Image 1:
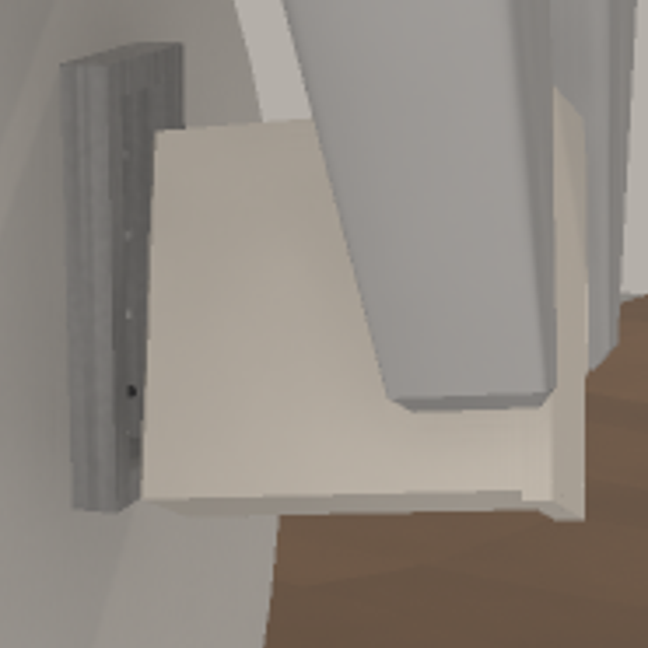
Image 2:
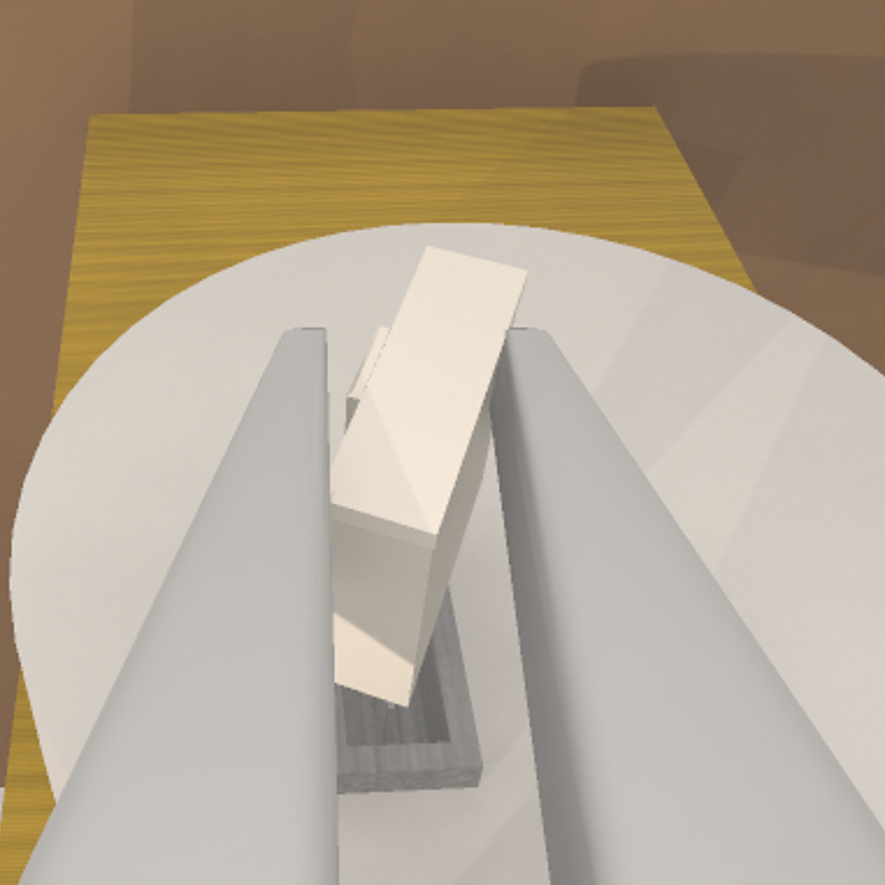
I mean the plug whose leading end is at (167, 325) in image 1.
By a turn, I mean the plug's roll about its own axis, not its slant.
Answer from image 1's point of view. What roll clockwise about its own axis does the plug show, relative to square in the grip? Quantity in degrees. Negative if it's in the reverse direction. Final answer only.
20

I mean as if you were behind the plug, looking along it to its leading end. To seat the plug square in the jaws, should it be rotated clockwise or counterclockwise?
counterclockwise

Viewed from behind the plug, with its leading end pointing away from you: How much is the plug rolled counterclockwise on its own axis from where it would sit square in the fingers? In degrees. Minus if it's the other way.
-20
